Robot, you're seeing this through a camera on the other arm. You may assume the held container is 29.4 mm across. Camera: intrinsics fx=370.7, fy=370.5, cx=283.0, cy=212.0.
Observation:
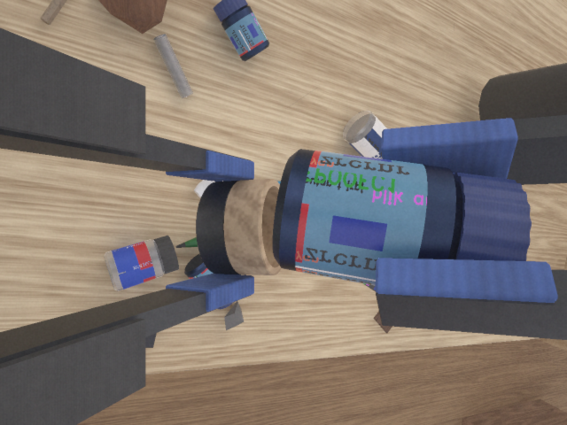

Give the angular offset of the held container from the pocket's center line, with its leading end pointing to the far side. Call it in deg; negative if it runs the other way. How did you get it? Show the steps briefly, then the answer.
If it were straight, the held container would be seen about 74° from end-on
It's seen about 81° from end-on
Its back end leans 81 - 74 = 7° to the far side, so its leading end points to the near side
=> -7

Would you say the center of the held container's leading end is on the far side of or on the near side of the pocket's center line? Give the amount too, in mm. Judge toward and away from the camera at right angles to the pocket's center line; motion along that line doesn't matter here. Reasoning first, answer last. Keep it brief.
Leading end at (284, 207), pocket at (275, 226)
Gap along the axis ≈ 17.5 mm
Pushed straight in, it lands at (219, 209)
Its miss has a component of 53.4 px to the near side
Scale that way ≈ 1.12 px/mm
Offset = 53.4 / 1.12 = 47.7 mm
=> 47.7 mm to the near side

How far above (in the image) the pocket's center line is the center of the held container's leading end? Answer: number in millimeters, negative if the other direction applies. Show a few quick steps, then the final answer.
Leading end at (284, 207), pocket at (275, 226)
Gap along the axis ≈ 17.5 mm
Pushed straight in, it lands at (219, 209)
Its miss has a component of 17.4 px toward the top of the picture
Scale that way ≈ 3.11 px/mm
Offset = 17.4 / 3.11 = 5.6 mm
=> +5.6

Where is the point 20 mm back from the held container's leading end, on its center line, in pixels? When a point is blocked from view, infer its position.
(366, 220)

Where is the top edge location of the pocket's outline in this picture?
(274, 186)

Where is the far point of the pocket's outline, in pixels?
(286, 225)

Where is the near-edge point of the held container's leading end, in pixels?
(275, 207)

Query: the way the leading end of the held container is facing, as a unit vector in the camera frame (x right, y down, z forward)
[-0.98, -0.15, 0.15]

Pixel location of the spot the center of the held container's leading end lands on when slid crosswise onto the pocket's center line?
(320, 225)
